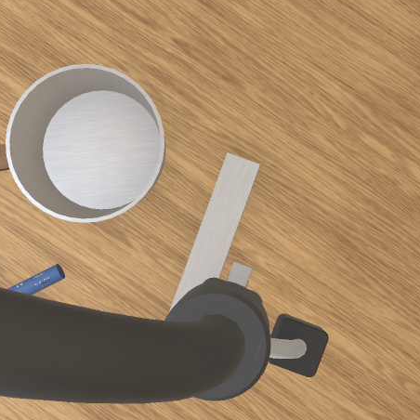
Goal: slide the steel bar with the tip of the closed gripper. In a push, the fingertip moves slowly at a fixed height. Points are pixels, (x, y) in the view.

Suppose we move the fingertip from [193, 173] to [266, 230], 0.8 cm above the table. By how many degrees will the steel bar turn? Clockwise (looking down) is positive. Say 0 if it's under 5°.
41
